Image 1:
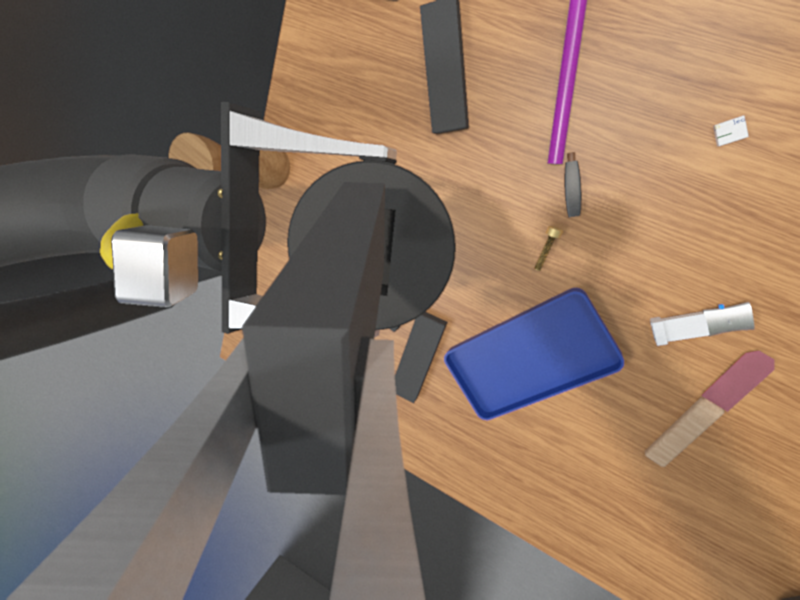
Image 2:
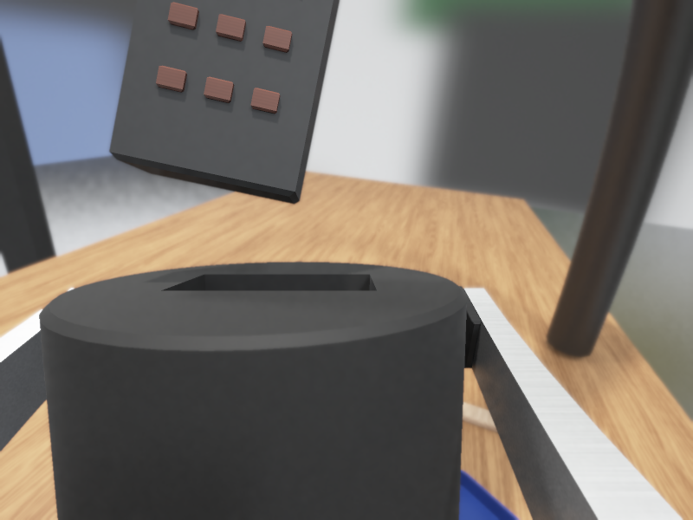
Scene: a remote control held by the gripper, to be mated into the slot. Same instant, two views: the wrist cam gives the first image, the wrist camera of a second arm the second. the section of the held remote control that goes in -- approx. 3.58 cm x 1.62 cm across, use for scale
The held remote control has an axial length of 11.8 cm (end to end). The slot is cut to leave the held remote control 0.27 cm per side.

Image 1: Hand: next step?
Swing the remote control's rear end 3.3 degrees to the left and 11.9 degrees toward the top of the picture, pivoting on its tip. Roll it 3.7 degrees clockwise, as seen from its rear end. Move the remote control 13 mm toward the bottom of the picture. Then guide it straight in.

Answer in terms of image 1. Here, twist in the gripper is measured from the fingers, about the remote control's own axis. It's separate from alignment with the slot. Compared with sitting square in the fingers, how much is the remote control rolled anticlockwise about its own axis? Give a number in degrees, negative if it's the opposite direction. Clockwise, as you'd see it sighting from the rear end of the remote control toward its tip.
0.0

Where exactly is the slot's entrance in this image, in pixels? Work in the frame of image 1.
(368, 251)

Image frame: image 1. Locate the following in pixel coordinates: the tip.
(365, 225)

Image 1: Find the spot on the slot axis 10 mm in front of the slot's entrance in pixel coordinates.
(365, 254)

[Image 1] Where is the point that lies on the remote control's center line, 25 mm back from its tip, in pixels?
(359, 245)

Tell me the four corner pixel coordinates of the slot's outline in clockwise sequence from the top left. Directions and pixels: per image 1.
(349, 204), (395, 209), (387, 296), (343, 291)

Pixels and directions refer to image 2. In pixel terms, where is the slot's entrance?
(279, 281)

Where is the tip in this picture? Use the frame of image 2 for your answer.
(214, 184)

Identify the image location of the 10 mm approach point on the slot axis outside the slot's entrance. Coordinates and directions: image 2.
(278, 235)

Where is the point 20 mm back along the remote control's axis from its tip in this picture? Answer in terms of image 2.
(232, 92)

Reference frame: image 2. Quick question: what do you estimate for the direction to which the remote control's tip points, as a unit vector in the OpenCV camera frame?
[-0.20, 0.98, 0.02]

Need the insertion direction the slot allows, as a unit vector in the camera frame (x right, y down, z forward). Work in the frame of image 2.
[0.00, 0.99, 0.11]

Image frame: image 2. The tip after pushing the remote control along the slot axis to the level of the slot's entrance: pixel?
(218, 281)

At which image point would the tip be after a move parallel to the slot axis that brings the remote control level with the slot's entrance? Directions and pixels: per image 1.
(372, 222)

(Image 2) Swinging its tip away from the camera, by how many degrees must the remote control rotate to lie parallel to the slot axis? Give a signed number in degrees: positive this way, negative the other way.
1.4
